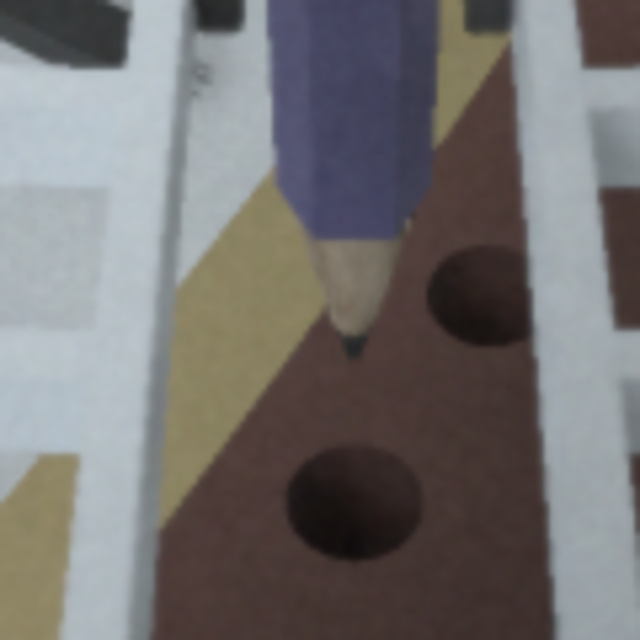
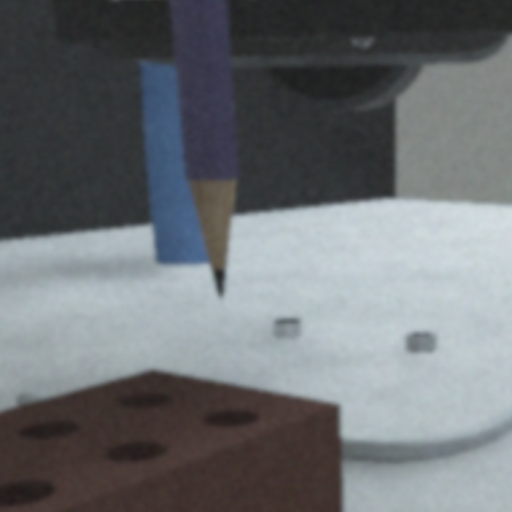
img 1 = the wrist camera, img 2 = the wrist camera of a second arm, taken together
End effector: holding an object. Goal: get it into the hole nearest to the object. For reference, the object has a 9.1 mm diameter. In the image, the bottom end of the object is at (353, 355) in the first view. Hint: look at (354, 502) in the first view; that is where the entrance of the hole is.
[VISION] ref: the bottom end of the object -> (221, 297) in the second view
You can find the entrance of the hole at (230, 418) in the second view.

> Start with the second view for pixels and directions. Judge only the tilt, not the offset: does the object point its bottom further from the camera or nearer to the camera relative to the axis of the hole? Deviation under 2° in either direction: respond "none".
none

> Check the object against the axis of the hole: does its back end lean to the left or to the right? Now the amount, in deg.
0°
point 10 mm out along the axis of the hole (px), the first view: (354, 441)
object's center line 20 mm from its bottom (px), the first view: (353, 181)
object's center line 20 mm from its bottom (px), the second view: (211, 176)
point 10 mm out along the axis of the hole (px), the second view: (226, 364)
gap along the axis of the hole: 22 mm
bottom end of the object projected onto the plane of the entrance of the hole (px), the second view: (230, 418)
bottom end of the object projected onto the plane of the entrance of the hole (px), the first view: (353, 499)
